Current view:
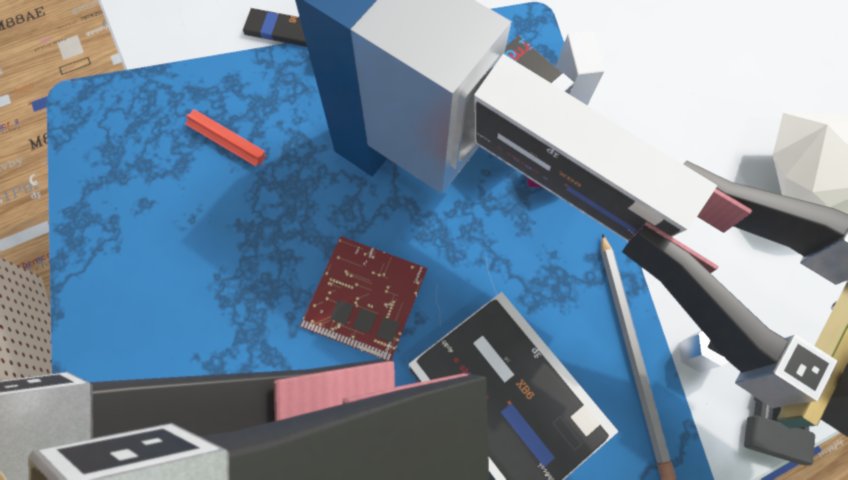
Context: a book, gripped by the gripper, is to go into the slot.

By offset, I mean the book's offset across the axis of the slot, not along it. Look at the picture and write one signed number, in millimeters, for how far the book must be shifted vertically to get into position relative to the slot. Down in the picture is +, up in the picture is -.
+7.8 mm
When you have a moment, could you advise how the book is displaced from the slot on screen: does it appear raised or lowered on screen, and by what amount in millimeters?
Raised, 7.8 mm
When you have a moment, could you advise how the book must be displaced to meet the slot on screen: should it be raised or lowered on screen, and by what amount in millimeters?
Lowered, 7.8 mm
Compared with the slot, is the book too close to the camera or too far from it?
Too close
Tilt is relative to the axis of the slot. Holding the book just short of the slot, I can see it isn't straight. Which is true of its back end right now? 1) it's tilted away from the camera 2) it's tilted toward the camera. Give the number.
1
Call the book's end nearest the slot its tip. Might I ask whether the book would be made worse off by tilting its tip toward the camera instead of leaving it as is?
Yes
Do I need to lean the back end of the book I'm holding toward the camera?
Yes.
